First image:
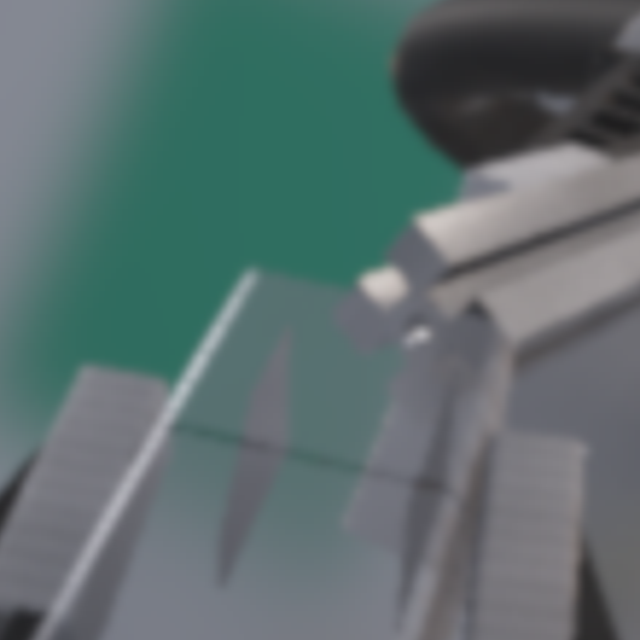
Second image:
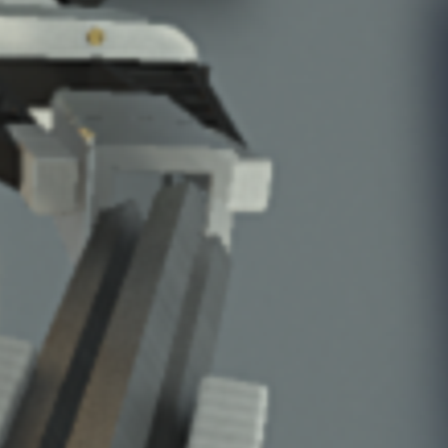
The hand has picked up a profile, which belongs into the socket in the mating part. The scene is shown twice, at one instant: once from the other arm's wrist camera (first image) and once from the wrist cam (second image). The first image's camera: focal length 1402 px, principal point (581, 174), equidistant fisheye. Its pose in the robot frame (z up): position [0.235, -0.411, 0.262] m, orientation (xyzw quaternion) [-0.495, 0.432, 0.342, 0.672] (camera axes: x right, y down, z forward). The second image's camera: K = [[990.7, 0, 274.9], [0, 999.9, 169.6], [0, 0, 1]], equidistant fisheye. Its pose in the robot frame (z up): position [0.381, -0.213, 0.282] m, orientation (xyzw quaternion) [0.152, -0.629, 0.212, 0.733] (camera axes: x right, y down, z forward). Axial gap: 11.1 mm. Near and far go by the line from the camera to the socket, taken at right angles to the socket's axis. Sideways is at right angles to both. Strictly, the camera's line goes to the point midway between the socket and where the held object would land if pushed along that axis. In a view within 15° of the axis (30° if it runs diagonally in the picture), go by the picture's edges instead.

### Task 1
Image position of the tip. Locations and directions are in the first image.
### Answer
(417, 327)
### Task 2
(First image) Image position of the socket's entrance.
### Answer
(371, 403)
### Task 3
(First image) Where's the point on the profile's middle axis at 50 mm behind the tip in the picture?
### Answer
(631, 239)
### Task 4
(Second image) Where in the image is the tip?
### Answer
(166, 236)
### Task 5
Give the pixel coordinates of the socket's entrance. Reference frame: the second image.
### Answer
(159, 221)
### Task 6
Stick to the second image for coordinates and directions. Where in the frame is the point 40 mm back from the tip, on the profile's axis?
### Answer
(109, 420)
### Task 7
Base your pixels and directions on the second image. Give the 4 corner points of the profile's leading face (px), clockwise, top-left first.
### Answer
(100, 210), (190, 179), (232, 262), (144, 289)
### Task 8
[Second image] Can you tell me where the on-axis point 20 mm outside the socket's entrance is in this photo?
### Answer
(191, 263)
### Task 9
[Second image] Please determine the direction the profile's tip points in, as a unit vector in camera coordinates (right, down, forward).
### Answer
[0.08, -0.48, 0.88]
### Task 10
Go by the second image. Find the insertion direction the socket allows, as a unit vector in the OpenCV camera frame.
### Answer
[-0.33, -0.25, 0.91]
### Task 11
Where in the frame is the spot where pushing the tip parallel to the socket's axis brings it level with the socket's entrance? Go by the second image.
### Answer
(150, 214)
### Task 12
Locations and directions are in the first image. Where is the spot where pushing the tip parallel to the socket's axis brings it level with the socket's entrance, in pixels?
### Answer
(388, 398)
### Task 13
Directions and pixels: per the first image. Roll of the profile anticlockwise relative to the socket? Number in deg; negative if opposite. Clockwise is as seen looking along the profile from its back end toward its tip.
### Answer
31
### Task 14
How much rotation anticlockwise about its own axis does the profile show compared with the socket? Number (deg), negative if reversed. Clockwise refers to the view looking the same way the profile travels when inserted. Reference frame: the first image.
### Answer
31
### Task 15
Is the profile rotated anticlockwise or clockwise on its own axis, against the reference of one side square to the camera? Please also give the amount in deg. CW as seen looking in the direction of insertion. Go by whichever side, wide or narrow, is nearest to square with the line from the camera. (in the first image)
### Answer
clockwise, 19°
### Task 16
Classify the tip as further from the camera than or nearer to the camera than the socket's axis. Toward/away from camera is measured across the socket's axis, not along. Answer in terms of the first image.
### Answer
nearer
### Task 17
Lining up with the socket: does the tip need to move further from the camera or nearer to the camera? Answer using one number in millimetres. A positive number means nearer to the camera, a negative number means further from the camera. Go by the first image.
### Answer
-1
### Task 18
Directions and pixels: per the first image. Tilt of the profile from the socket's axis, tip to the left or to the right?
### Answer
left
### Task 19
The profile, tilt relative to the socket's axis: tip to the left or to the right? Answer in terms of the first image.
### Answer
left
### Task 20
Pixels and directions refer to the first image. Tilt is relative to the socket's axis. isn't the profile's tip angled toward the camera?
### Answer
yes
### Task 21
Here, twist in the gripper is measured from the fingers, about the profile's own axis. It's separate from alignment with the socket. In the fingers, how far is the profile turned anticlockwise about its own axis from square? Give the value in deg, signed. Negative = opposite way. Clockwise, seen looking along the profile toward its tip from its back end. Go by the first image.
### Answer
31
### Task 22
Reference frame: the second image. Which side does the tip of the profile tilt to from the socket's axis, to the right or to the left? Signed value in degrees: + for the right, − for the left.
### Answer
23
